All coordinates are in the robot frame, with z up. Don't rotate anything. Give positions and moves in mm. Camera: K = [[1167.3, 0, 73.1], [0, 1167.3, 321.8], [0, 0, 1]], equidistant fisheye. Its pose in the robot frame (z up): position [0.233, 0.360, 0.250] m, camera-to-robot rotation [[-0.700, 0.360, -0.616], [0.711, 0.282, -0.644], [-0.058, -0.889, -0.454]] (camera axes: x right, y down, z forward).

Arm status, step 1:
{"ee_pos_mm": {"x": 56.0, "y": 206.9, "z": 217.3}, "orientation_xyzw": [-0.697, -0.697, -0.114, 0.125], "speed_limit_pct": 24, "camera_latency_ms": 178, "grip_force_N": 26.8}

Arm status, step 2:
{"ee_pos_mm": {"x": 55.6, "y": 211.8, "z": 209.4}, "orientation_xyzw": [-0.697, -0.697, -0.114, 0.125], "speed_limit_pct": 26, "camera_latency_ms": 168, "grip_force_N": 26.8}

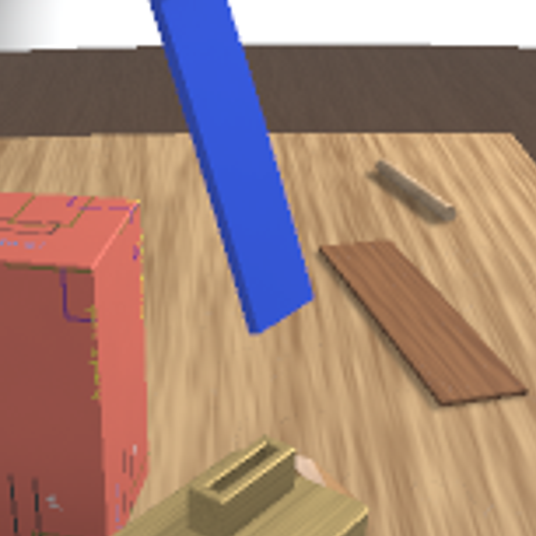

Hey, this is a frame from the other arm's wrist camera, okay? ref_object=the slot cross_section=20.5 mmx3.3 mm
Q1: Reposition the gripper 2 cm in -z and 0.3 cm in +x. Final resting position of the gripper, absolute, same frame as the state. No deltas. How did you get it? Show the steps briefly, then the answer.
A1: Now at {"x": 55.6, "y": 211.8, "z": 209.4}
Move by {"x": 3.0, "y": 0.0, "z": -20.0}
x: 55.6 + 3.0 = 58.6
y: 211.8 + 0.0 = 211.8
z: 209.4 - 20.0 = 189.4
=> {"x": 58.6, "y": 211.8, "z": 189.4}
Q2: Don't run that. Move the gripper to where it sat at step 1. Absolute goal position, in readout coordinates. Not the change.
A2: {"x": 56.0, "y": 206.9, "z": 217.3}
